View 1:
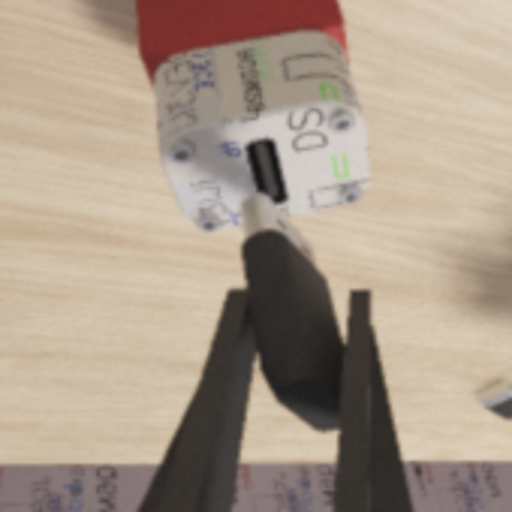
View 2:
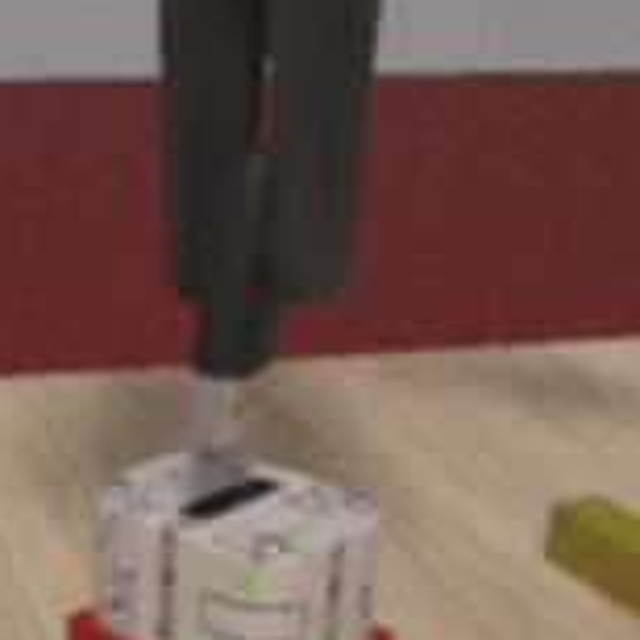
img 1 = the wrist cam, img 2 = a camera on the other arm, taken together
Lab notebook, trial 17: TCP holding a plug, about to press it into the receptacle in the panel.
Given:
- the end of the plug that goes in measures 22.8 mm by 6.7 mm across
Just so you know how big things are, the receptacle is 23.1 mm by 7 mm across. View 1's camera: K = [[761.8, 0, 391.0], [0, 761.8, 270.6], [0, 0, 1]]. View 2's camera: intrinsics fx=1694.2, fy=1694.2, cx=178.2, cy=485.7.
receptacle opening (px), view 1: [267, 174]
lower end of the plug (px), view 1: [277, 227]
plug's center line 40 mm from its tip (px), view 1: [308, 372]
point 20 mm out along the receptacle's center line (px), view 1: [280, 243]
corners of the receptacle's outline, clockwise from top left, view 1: [242, 141], [274, 135], [290, 202], [261, 208]
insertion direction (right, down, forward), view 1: [-0.22, -0.81, 0.54]
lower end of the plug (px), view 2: [221, 431]
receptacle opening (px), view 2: [231, 498]
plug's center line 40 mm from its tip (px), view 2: [261, 197]
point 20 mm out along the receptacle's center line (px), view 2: [236, 390]
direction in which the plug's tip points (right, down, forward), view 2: [-0.15, 0.94, 0.30]
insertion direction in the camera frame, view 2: [-0.03, 0.92, 0.39]
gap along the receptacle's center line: 13.2 mm
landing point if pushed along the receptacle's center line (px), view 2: [218, 503]
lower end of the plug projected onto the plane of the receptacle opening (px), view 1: [269, 183]
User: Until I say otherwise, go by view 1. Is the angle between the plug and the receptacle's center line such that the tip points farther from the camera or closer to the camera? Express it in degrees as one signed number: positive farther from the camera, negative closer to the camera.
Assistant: 9
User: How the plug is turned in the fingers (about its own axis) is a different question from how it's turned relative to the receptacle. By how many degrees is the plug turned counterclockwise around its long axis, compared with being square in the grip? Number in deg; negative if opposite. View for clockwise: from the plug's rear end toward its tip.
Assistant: 26
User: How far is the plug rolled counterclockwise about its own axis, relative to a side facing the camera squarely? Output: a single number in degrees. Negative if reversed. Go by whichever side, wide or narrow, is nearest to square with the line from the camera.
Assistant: 24
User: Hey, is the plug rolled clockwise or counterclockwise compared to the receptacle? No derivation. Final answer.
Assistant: counterclockwise
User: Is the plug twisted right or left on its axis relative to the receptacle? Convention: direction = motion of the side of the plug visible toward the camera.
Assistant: left
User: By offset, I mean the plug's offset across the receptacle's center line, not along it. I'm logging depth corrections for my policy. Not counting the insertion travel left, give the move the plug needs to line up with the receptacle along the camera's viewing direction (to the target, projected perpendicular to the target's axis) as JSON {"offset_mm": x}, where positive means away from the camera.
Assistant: {"offset_mm": -3.2}
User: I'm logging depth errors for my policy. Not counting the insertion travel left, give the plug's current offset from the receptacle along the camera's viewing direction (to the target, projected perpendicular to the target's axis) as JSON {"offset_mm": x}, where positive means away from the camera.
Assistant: {"offset_mm": 3.2}
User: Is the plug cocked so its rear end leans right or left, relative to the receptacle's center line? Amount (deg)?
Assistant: right, 1 degree
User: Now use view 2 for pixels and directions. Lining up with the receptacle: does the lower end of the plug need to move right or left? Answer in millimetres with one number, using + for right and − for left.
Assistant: 2.2
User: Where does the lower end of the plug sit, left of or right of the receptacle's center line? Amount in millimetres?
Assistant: left, 2.2 mm
